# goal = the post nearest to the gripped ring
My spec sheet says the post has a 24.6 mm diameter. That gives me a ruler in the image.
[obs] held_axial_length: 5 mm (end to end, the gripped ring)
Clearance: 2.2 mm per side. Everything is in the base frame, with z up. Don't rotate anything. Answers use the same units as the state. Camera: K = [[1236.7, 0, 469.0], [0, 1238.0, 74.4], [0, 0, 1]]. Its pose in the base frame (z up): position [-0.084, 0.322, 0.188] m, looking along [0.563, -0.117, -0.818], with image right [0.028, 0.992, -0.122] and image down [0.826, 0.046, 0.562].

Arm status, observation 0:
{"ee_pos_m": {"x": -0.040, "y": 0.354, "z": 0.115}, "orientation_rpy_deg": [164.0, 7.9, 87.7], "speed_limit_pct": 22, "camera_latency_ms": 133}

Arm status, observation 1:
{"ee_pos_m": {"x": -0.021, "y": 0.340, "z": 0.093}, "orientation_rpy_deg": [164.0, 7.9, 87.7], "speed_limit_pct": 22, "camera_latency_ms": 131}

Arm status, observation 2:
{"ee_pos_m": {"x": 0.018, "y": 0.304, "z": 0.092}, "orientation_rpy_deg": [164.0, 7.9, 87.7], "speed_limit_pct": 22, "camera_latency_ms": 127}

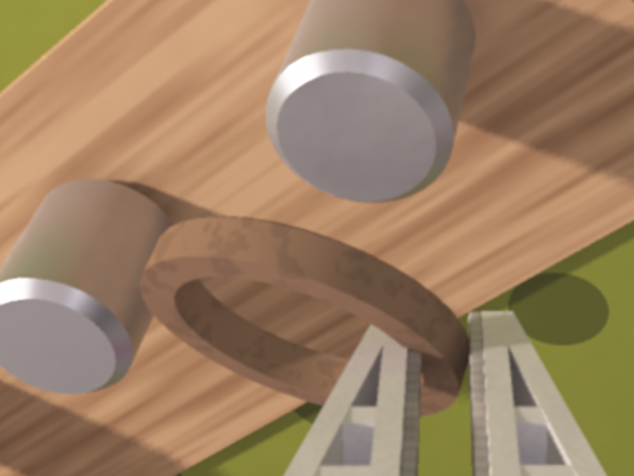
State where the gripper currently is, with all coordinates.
{"x": 0.018, "y": 0.304, "z": 0.092}
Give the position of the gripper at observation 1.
{"x": -0.021, "y": 0.340, "z": 0.093}
